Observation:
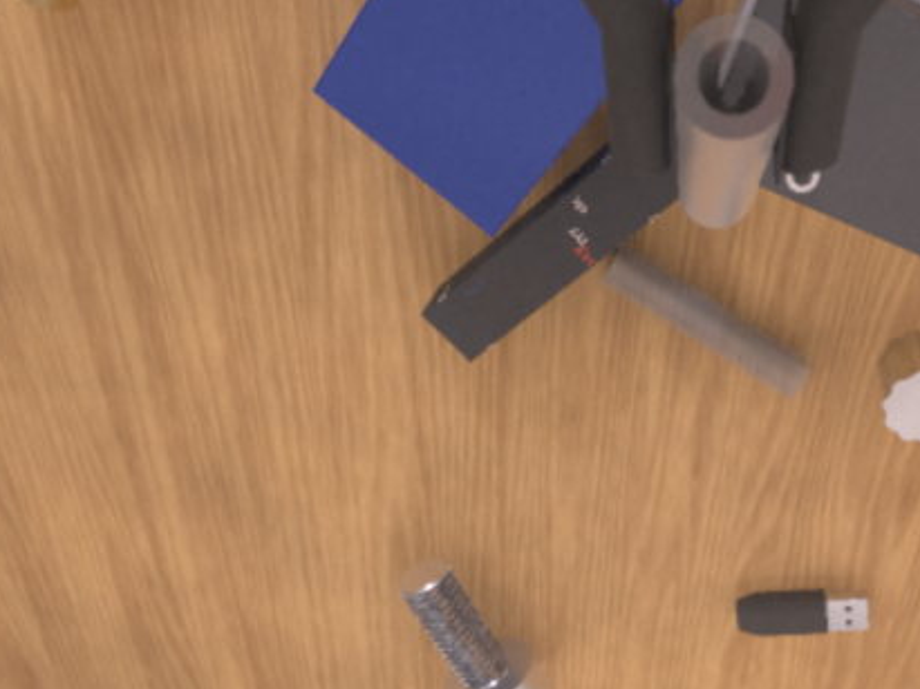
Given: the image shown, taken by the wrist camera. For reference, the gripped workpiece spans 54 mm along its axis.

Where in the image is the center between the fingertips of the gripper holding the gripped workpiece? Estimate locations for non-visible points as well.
(724, 158)

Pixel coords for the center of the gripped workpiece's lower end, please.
(716, 190)

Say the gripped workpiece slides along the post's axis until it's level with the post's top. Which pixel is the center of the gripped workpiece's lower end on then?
(719, 173)

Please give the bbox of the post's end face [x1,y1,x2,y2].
[786, 159, 818, 192]

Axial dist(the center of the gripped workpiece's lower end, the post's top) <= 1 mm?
no

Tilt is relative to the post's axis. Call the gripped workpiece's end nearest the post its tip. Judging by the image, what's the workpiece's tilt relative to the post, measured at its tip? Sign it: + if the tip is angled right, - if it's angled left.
-3°

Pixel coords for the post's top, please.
(802, 176)

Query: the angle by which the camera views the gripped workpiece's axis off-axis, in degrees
10°

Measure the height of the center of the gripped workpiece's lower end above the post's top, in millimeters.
7 mm

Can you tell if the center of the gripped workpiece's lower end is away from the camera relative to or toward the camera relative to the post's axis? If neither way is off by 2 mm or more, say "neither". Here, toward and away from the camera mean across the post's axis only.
neither

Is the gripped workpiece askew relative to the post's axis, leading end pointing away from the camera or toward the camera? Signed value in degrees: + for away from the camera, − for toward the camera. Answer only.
30

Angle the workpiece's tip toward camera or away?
toward
